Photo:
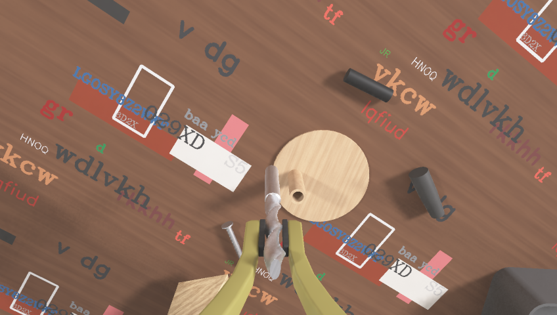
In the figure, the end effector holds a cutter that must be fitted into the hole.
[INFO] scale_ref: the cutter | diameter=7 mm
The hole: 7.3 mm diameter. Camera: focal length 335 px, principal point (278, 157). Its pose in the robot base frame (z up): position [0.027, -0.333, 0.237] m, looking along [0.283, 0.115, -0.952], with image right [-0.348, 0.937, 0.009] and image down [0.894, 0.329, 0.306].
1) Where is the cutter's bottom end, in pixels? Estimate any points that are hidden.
(271, 170)

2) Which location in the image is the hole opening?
(298, 196)

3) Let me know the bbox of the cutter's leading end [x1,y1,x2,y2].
[266, 166, 276, 175]

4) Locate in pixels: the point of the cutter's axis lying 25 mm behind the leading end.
(272, 187)

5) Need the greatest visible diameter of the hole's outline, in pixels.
11

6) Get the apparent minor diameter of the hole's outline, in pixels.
10

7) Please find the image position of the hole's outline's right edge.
(303, 196)

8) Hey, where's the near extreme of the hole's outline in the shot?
(297, 191)

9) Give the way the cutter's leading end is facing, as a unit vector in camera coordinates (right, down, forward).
[-0.03, -0.29, 0.96]

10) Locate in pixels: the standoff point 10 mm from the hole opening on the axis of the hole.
(299, 203)

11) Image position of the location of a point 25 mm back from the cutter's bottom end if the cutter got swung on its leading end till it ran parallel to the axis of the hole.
(271, 188)

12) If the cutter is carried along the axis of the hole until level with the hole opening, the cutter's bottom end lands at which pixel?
(272, 157)

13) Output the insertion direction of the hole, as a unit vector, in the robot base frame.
[0.00, 0.00, -1.00]

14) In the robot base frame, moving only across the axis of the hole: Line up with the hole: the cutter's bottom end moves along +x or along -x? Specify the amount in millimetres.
19 mm +x

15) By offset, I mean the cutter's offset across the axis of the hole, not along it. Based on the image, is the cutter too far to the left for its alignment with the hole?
Yes

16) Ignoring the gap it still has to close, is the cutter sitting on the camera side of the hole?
Yes

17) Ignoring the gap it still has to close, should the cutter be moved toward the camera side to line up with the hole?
No

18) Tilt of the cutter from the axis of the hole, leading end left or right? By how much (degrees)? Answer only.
1° left

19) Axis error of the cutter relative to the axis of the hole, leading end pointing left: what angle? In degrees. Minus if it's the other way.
1
